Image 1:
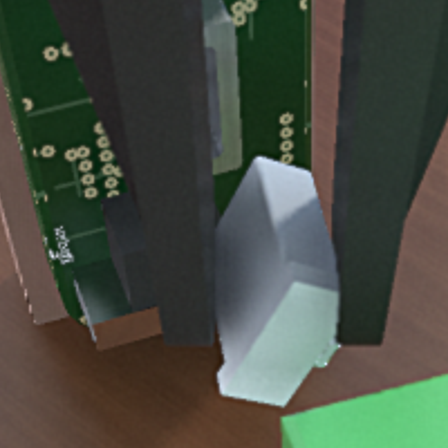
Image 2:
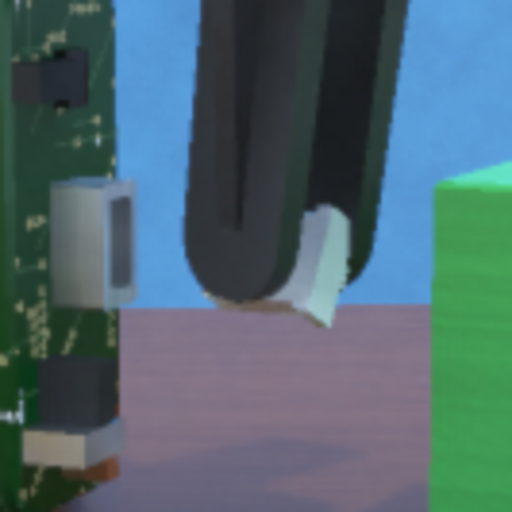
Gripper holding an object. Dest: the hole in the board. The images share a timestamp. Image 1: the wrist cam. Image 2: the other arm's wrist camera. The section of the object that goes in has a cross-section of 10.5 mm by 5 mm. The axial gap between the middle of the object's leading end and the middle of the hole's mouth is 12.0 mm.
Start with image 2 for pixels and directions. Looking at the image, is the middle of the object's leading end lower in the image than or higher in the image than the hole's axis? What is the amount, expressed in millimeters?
0.9 mm lower
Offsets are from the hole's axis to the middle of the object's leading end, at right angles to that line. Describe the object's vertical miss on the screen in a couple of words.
Too far down
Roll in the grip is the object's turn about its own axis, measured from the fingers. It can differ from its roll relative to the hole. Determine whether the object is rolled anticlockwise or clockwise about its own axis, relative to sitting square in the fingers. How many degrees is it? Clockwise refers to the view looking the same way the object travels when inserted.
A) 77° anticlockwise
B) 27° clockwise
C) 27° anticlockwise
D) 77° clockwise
B
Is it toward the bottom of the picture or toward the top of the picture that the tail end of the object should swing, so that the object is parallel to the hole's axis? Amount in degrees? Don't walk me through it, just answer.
1° up
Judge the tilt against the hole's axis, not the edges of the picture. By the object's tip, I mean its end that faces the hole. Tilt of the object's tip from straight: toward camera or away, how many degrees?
Away, 9°
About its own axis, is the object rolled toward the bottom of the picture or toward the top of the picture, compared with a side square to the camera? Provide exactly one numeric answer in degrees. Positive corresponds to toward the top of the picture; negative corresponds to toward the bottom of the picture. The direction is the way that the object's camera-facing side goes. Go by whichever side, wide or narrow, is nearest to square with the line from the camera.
19
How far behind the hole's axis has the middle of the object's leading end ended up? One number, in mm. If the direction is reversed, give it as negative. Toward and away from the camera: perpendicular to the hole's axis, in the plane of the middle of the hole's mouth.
1.7
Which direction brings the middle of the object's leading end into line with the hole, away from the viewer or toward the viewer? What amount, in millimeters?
1.7 mm toward
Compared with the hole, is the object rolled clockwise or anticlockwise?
Clockwise
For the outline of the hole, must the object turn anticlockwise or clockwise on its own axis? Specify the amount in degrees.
29° anticlockwise
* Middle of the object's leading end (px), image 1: (254, 213)
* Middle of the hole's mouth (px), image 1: (189, 110)
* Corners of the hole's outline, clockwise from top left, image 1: (151, 60), (215, 44), (223, 155), (165, 171)
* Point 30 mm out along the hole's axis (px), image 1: (315, 375)
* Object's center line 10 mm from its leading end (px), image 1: (278, 306)
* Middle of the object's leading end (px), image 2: (221, 258)
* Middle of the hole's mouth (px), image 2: (120, 244)
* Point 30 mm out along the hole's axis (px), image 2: (368, 258)
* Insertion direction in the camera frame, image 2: [-0.90, -0.06, 0.42]
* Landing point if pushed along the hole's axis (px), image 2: (126, 253)
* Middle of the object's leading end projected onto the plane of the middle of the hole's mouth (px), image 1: (207, 118)
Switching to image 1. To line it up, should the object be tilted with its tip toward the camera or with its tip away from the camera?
Tilt it 3° with its tip toward the camera.
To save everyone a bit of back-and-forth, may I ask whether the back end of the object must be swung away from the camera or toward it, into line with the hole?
Away
